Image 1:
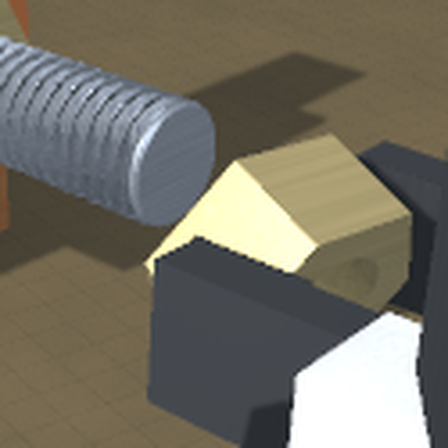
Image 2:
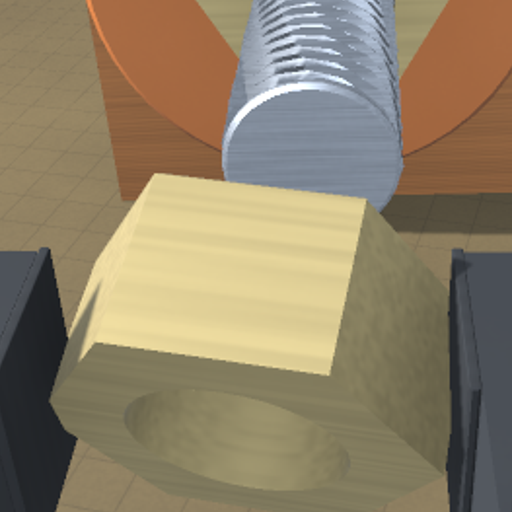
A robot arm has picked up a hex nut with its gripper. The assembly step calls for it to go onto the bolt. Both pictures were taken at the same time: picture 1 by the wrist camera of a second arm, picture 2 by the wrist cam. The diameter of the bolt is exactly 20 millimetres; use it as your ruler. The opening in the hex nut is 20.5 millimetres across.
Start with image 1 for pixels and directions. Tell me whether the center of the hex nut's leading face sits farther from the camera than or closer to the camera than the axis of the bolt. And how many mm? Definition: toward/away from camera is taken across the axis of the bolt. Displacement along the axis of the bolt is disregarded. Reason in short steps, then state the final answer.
Image 1: leading end at (244, 230), bolt at (177, 165)
Image 2: leading end at (277, 283), bolt at (311, 166)
Let g be the gap along the axis, d the offset away from image 1's camera, and s the offset downward in image 1
s ≈ 5.3 mm
In image 1 it looks 12.0 mm out along the axis: 0.83 g + 0.56 d - 0.01 s = 12.0
In image 2 it looks -2.5 mm across the axis (right is positive): 0.91 d - 0.42 s = -2.5
Solving: g = 14.7 mm, d = -0.3 mm
=> 0.3 mm closer
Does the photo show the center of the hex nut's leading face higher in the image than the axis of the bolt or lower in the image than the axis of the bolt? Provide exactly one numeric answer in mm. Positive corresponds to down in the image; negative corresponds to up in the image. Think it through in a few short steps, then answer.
Leading end at (244, 230), bolt at (177, 165)
Gap along the axis ≈ 14.8 mm
Pushed straight on, it lands at (164, 198)
Its miss has a component of 35.9 px down in the image
Scale that way ≈ 6.82 px/mm
Offset = 35.9 / 6.82 = 5.3 mm
=> 5.3
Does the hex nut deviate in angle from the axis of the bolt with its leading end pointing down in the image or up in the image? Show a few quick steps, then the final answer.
Leading end at (244, 230)
10 mm back along its center line: (288, 278)
If it were straight, that would be at (302, 253)
The difference has a component of 28.8 px down in the image
At about 7.28 px/mm, that's 28.8 / 7.28 = 4.0 mm
Its tail end leans asin(4.0 / 10) = 24° that way, so its leading end points up in the image
=> up
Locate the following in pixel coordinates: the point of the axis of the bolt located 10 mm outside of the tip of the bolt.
(232, 186)
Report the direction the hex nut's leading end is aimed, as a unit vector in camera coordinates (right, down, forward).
[-0.58, -0.63, 0.52]
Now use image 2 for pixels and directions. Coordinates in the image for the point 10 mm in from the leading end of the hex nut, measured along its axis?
(254, 374)
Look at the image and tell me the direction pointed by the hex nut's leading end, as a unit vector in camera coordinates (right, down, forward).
[0.18, -0.81, 0.55]
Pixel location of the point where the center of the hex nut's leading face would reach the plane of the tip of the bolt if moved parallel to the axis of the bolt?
(286, 201)
